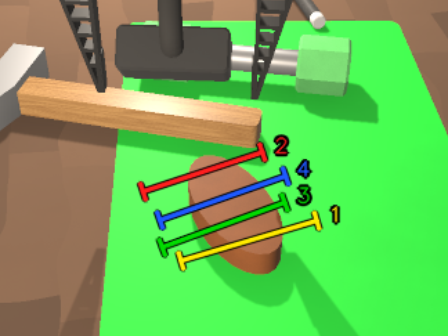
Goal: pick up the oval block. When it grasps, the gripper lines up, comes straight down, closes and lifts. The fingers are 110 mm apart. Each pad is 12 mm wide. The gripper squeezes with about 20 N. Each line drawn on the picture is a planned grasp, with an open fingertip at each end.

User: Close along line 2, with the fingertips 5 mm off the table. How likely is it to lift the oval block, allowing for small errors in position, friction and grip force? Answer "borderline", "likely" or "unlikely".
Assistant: unlikely
